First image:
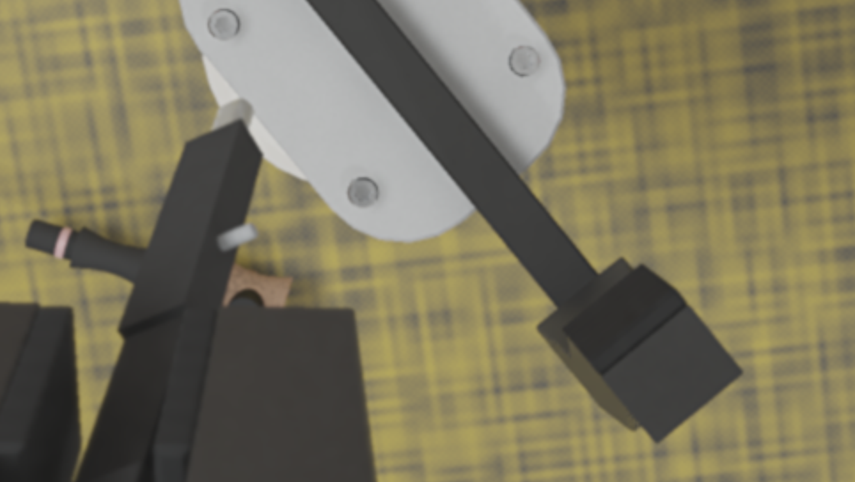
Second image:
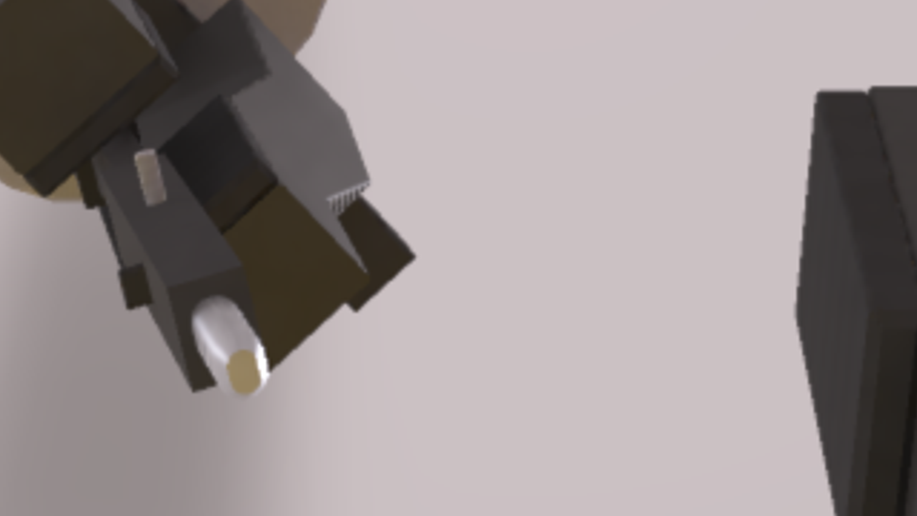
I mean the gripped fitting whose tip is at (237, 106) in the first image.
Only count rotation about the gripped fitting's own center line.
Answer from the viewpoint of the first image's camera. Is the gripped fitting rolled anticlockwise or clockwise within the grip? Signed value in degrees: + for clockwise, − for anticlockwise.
-28
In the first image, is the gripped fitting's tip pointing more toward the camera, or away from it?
Away
